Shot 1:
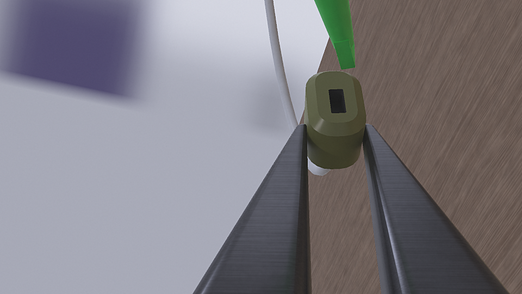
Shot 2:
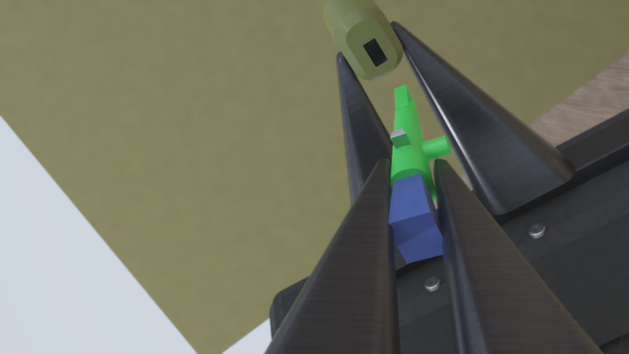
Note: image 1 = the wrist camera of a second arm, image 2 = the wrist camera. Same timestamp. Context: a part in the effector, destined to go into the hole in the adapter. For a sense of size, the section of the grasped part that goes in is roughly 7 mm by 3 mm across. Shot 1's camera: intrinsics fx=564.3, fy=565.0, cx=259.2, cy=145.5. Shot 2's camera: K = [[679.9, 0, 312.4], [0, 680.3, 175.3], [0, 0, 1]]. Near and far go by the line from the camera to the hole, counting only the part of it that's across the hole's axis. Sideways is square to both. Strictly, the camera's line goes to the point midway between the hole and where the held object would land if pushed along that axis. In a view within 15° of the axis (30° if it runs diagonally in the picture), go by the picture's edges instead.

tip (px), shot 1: (348, 57)
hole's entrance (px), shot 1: (337, 100)
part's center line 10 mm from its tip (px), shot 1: (338, 21)
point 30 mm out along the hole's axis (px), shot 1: (348, 0)
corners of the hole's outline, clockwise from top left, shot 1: (328, 89), (343, 88), (346, 112), (331, 113)
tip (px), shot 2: (405, 97)
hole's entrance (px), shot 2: (375, 52)
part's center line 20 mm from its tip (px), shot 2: (410, 154)
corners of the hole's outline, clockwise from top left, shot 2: (362, 45), (374, 37), (387, 59), (376, 67)
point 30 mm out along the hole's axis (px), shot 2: (412, 113)
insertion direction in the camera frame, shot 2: [-0.20, -0.58, 0.79]
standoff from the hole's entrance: 18.2 mm
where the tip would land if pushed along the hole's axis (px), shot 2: (383, 62)
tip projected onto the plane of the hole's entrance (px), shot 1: (340, 112)

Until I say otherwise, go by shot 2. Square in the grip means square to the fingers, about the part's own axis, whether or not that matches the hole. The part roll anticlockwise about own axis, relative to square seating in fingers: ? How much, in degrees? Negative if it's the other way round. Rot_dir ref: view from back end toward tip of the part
22

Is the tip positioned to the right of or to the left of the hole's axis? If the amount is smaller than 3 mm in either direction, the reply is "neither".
neither

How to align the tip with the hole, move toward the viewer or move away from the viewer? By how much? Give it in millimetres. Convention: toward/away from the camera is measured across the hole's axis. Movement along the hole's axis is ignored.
toward, 3.7 mm

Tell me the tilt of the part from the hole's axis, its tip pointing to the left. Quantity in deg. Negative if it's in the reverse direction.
-16

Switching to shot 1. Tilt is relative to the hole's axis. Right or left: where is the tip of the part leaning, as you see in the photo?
right
